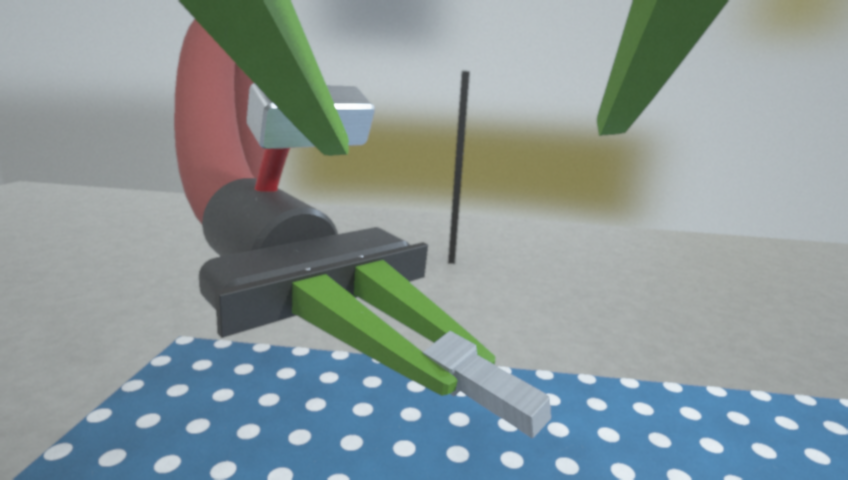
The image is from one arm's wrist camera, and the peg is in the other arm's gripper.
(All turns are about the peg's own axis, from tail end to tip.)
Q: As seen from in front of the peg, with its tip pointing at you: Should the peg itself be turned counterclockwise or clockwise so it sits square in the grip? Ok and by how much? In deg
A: 17° clockwise
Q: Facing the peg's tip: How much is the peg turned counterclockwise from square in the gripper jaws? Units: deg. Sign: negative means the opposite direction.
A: +17
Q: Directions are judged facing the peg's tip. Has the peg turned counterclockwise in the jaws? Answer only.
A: yes
